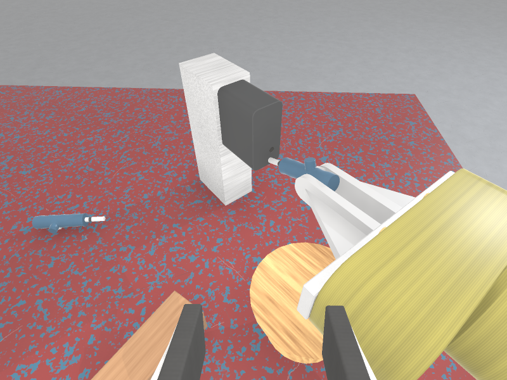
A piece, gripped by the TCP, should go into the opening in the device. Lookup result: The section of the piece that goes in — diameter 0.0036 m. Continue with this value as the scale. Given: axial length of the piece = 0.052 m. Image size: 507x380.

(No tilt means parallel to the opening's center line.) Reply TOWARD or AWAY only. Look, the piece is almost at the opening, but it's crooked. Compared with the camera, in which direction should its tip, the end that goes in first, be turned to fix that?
TOWARD
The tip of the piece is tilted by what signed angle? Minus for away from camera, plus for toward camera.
-13°
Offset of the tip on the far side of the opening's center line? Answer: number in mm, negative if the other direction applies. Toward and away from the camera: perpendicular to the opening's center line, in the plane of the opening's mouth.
3.5
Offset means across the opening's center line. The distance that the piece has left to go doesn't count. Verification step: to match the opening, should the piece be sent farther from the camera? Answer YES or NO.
NO
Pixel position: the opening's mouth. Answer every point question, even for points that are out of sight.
(271, 149)
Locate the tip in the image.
(270, 160)
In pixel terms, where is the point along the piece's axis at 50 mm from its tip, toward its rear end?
(330, 182)
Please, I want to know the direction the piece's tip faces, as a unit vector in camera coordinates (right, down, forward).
[-0.59, -0.31, 0.74]
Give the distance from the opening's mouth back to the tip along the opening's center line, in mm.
1.4 mm
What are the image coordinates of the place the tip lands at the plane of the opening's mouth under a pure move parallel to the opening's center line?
(268, 158)
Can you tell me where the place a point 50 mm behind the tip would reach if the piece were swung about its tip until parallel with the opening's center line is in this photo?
(328, 204)
